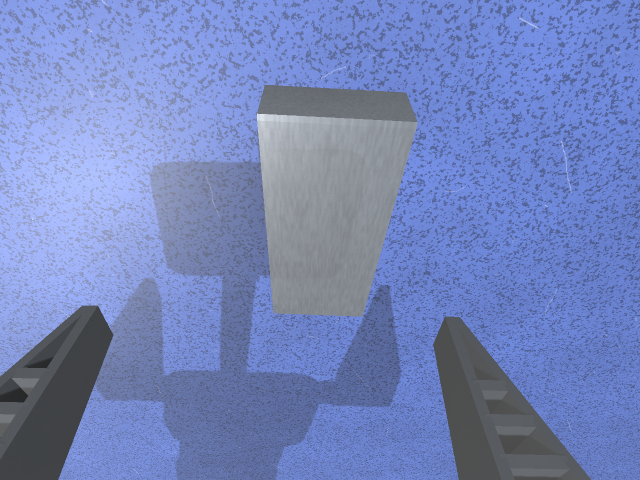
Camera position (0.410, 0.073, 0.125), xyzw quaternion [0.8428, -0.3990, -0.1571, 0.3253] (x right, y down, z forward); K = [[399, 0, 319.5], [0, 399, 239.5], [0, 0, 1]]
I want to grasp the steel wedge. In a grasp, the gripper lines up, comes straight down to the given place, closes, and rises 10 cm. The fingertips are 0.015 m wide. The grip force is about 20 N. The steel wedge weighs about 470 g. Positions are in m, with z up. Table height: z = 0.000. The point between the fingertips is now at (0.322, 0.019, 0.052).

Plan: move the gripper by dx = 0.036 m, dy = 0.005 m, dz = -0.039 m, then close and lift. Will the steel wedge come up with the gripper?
Yes.
